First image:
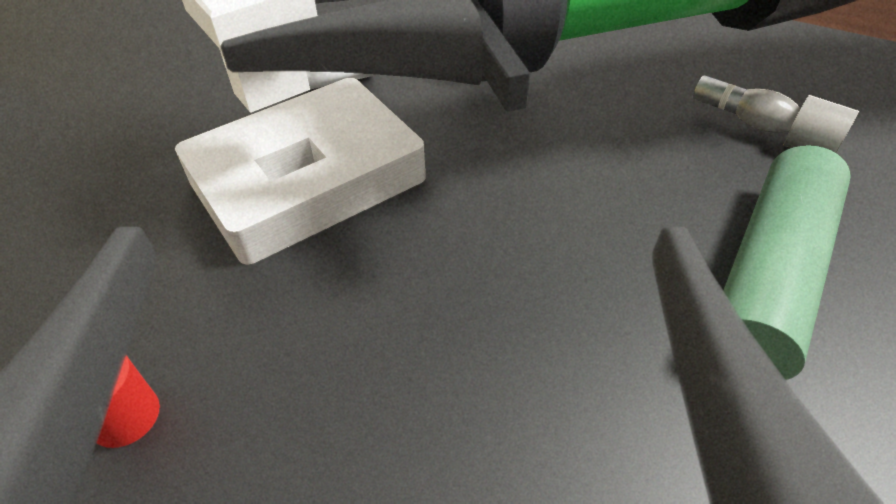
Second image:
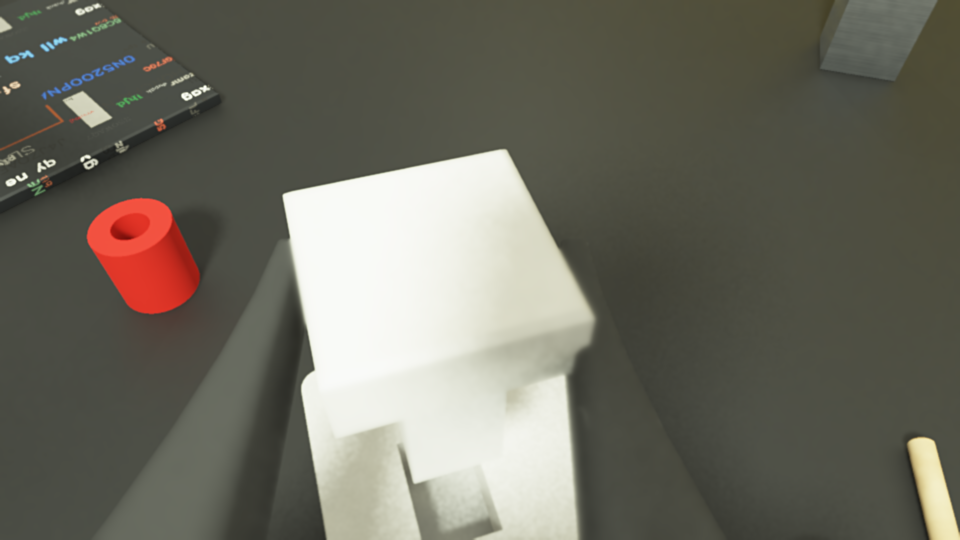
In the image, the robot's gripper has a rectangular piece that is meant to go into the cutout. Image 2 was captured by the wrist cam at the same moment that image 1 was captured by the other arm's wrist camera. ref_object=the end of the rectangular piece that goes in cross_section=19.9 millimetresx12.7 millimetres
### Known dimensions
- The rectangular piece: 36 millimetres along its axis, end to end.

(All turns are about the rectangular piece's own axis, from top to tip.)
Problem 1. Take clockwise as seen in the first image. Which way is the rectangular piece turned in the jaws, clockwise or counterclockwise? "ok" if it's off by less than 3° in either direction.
Counterclockwise
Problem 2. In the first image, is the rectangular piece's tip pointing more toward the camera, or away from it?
Away
